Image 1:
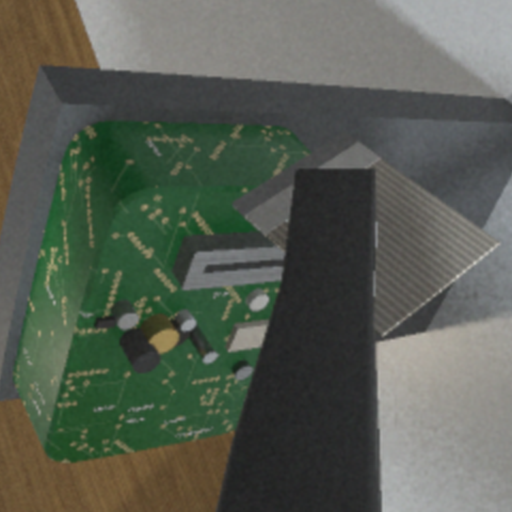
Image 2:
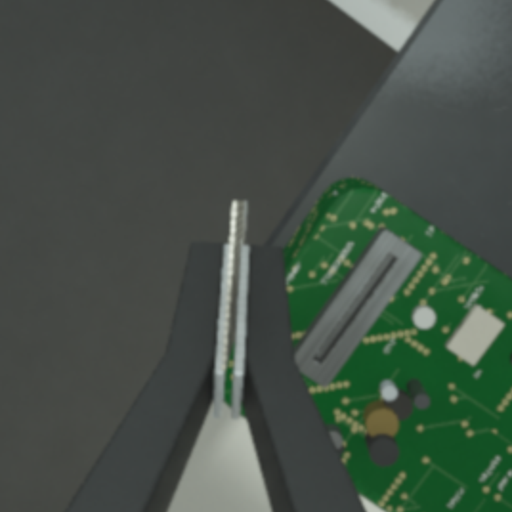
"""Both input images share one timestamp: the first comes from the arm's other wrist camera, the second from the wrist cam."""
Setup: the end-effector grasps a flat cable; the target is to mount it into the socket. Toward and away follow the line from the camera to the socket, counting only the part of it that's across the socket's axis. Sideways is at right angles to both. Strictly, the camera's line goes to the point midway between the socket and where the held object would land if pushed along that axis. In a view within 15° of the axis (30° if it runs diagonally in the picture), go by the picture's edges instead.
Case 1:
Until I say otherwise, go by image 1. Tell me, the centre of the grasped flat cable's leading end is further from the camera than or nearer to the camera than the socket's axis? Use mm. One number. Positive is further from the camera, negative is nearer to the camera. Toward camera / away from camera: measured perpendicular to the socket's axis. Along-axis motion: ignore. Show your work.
Image 1: leading end at (290, 168), socket at (263, 265)
Image 2: leading end at (241, 264), socket at (355, 310)
Let g be the gap along the axis, d the offset away from image 1's camera, and s the offset to the right in image 1
s ≈ 15.7 mm
In image 1 it looks -10.9 mm out along the axis: 0.8 g + 0.6 d - 0.03 s = -10.9
In image 2 it looks -17.4 mm across the axis (right is positive): 0.99 d + 0.14 s = -17.4
Solving: g = 1.8 mm, d = -19.8 mm
Answer: -19.8
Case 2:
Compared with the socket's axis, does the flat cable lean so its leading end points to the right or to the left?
Left
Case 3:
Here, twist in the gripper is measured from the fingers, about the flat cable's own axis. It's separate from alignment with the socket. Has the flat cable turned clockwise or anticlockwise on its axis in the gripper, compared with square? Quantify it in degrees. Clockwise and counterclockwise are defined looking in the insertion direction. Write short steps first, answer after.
Across its leading end, its midline runs from (233, 203) to (343, 134)
Square in the fingers, that would run from (233, 204) to (343, 134)
So it's rolled about 0°
Answer: 0 degrees
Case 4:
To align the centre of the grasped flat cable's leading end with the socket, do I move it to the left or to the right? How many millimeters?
Left, 15.7 mm
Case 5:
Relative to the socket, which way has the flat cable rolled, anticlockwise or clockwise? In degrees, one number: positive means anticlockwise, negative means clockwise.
31
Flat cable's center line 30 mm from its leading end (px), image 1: (405, 258)
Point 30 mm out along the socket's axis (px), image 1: (346, 370)
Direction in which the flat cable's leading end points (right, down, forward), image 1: [-0.65, -0.44, 0.62]
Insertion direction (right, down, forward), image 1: [-0.55, -0.52, 0.66]
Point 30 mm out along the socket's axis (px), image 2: (376, 359)
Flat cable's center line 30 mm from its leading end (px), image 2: (232, 279)
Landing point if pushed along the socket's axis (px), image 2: (241, 262)
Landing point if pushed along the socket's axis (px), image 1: (285, 162)
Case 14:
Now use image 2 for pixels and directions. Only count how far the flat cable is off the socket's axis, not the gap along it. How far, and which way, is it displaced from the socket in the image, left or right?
23.3 mm left
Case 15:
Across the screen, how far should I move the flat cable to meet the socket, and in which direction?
23.3 mm to the right
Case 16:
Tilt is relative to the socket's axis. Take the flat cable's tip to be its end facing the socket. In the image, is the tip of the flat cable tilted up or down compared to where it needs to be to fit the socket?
down
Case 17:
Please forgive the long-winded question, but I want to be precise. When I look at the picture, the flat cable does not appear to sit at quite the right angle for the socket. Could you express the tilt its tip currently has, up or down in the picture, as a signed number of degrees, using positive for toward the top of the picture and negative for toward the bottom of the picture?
-7°
